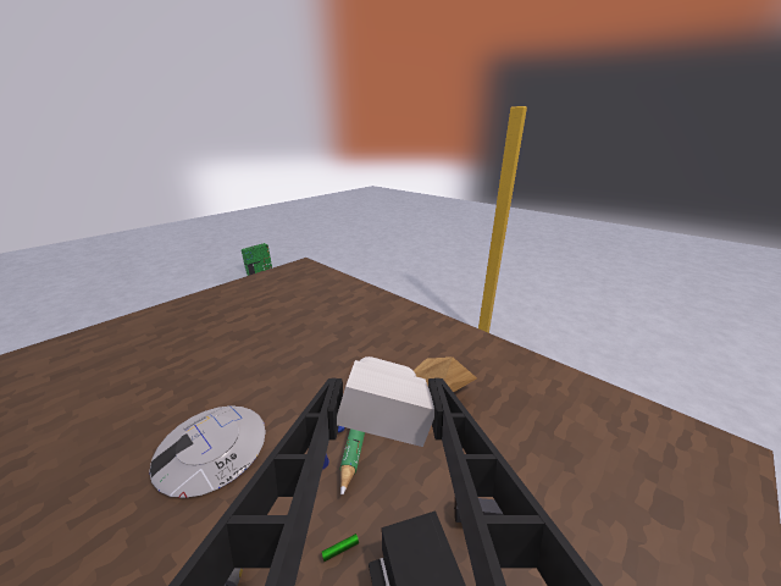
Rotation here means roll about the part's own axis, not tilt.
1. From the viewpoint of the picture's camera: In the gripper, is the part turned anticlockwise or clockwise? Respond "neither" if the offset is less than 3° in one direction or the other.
clockwise
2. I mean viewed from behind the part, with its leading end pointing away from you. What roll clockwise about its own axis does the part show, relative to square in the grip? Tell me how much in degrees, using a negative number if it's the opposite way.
+17
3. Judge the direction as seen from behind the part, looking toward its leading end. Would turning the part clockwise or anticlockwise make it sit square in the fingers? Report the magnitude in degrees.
17° anticlockwise
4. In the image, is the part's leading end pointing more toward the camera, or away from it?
away
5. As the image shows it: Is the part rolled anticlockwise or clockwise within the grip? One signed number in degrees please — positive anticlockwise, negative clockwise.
-17
